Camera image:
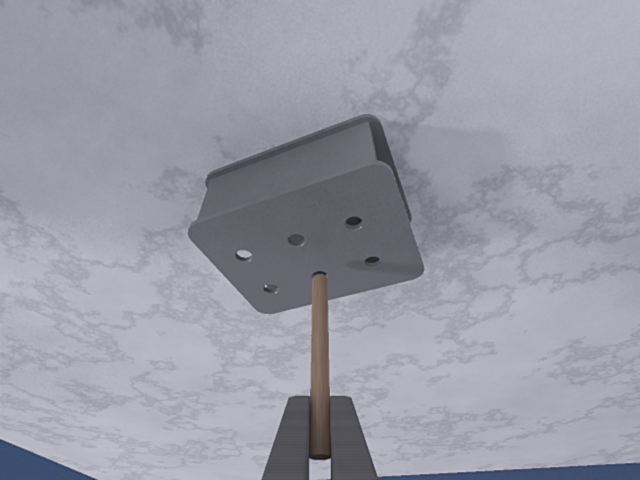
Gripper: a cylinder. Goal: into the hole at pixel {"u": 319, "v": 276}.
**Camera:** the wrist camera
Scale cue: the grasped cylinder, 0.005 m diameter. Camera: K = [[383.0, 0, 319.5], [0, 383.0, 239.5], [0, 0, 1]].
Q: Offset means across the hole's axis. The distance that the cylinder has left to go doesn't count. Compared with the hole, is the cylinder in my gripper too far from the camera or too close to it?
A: It's too close to the camera.
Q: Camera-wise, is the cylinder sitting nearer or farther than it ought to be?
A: nearer
